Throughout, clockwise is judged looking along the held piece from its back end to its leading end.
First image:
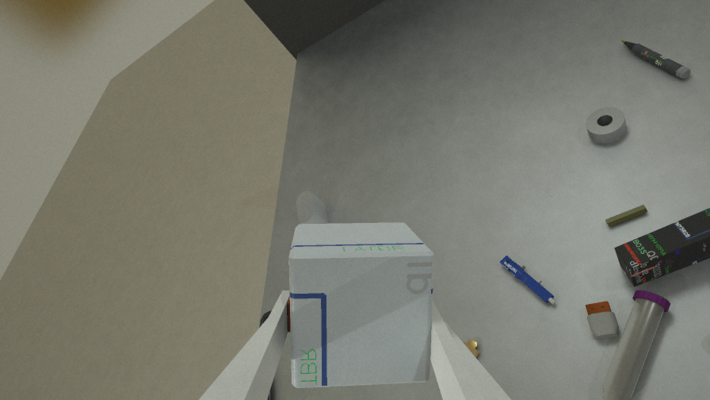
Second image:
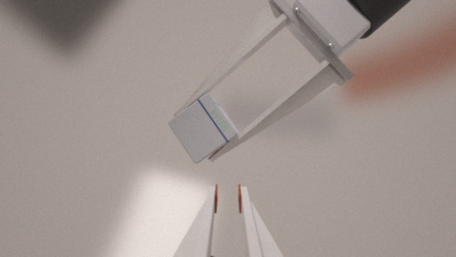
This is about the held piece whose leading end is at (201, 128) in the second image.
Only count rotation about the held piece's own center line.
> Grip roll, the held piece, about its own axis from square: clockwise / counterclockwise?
Counterclockwise

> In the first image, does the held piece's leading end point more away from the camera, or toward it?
Away
